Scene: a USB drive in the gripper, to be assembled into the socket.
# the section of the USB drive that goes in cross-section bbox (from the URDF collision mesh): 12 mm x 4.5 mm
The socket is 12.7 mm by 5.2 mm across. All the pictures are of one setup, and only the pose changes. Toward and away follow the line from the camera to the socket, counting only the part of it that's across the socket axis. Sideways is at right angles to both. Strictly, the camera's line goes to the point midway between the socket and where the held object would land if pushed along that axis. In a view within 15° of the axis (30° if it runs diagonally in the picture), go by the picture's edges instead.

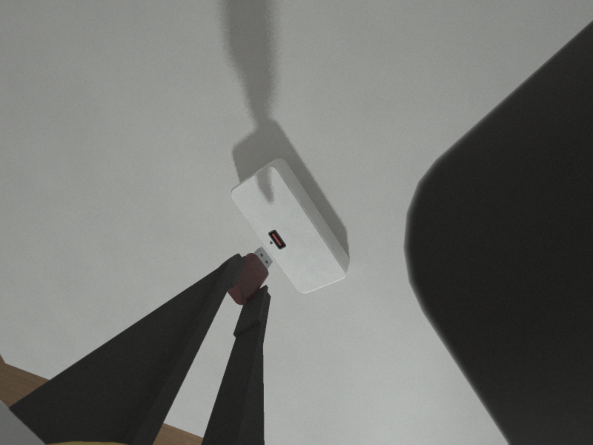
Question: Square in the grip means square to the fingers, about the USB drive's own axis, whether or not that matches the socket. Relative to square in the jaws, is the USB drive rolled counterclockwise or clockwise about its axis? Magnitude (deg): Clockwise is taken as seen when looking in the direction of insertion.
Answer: 0°
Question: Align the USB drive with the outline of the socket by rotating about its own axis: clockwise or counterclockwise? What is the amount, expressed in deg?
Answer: 0°
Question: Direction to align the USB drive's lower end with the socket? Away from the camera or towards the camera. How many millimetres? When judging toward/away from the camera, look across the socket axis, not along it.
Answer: 0.0 mm
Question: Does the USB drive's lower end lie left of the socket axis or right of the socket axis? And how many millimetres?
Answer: 0.0 mm
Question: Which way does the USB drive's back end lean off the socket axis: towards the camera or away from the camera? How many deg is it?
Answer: 0°
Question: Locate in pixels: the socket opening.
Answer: (277, 239)

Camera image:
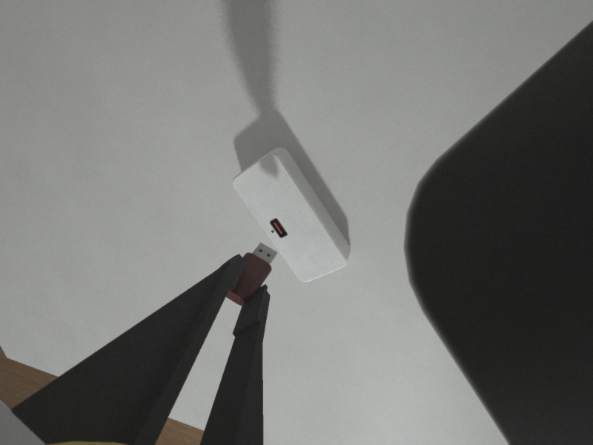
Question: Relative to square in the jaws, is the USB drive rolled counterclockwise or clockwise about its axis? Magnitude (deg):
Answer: 31° counterclockwise
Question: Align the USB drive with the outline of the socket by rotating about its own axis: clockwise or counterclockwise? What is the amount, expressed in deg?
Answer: 32° clockwise
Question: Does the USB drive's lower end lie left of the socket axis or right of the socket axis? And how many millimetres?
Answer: 3.4 mm right
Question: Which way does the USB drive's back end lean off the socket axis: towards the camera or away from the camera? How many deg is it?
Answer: 14° away
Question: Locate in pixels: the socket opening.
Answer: (278, 228)

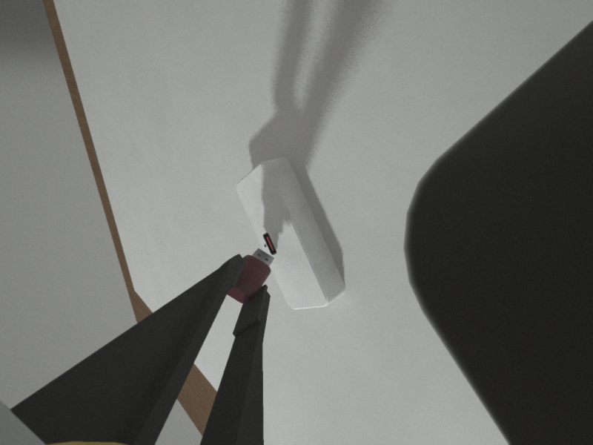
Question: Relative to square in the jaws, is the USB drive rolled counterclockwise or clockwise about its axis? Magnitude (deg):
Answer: 29° counterclockwise
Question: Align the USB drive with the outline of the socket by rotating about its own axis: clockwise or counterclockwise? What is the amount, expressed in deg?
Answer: 29° clockwise
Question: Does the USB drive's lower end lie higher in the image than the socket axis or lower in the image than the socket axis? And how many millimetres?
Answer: 5.2 mm lower
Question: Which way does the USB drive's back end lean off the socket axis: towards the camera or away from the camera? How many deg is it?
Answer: 23° towards
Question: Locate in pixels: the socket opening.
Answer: (269, 243)

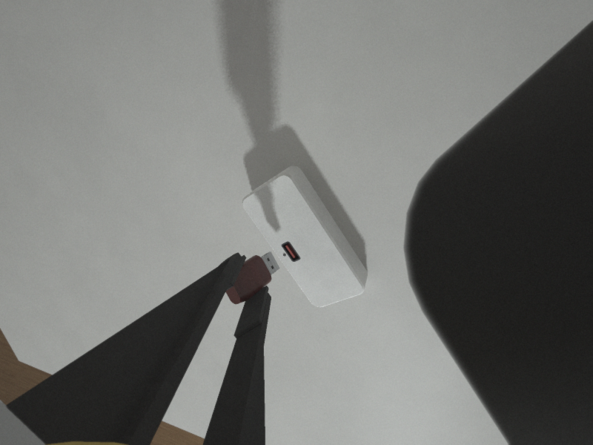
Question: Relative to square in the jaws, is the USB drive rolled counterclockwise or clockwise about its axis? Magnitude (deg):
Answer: 0°
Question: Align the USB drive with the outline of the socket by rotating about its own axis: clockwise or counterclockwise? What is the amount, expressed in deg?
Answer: 0°
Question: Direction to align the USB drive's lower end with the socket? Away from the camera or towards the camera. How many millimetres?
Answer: 4.5 mm towards
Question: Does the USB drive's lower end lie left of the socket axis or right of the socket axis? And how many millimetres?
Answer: 5.9 mm left
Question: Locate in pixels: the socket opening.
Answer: (290, 251)

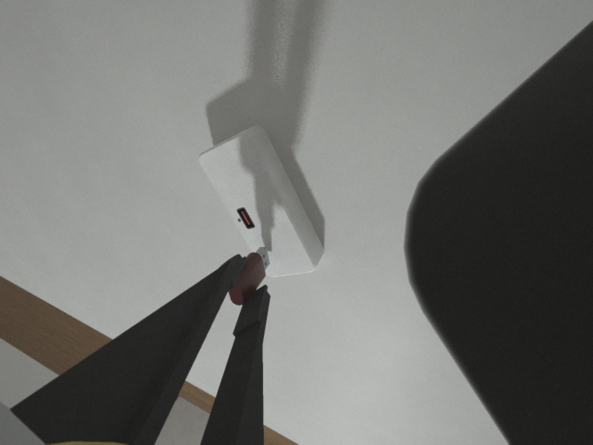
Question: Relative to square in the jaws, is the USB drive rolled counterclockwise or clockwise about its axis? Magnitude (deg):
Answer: 26° clockwise
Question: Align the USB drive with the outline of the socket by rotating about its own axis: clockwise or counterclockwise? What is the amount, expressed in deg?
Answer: 16° counterclockwise
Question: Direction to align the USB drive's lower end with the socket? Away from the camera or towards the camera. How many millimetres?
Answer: 8.9 mm towards
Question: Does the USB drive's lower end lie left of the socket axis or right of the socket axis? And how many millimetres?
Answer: 23.9 mm right
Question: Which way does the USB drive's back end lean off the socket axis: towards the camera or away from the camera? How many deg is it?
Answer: 9° towards
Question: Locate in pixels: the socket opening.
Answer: (245, 218)

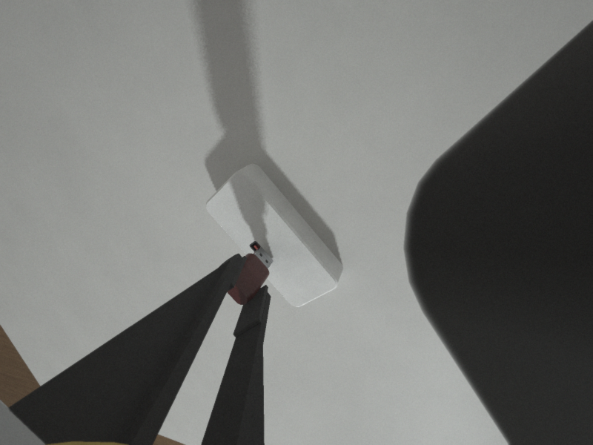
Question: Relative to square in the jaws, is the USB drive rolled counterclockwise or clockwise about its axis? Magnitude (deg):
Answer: 7° counterclockwise
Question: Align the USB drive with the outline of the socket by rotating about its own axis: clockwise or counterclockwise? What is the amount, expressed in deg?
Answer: 1° counterclockwise
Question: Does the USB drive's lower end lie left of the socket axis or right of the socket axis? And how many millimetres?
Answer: 4.1 mm right
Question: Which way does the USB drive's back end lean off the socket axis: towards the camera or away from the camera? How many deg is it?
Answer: 3° towards
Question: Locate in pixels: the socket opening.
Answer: (259, 251)

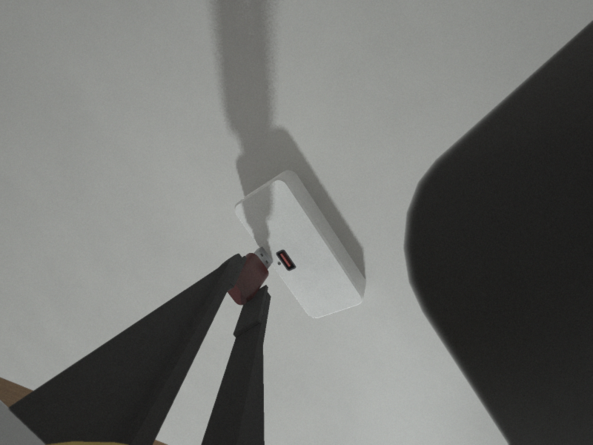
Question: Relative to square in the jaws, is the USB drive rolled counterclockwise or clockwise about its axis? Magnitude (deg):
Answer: 0°
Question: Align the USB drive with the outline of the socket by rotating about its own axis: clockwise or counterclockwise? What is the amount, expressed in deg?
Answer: 0°
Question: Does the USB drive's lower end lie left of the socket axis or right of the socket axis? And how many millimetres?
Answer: 12.2 mm left
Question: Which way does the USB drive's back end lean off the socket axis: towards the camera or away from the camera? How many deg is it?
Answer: 0°
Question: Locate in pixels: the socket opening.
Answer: (286, 260)

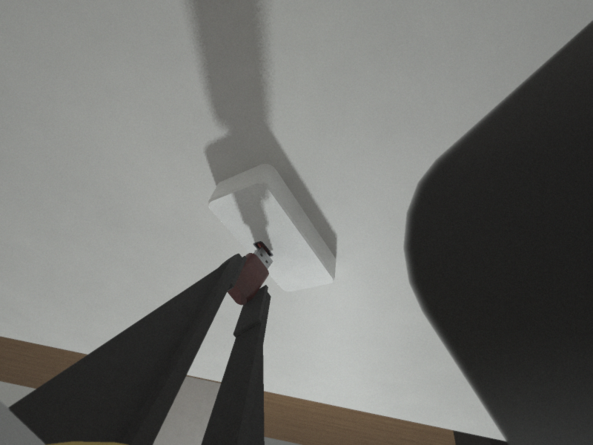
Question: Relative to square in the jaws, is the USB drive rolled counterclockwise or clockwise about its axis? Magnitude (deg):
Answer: 2° counterclockwise
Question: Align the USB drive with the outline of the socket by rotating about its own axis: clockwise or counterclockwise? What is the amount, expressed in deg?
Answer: 12° clockwise
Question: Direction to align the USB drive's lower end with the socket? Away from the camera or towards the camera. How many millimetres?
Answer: 2.1 mm towards
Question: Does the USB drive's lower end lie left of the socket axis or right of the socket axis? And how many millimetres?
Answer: 2.0 mm right
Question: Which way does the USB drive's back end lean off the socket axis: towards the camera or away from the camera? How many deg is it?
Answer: 15° towards
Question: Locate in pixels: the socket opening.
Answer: (263, 249)
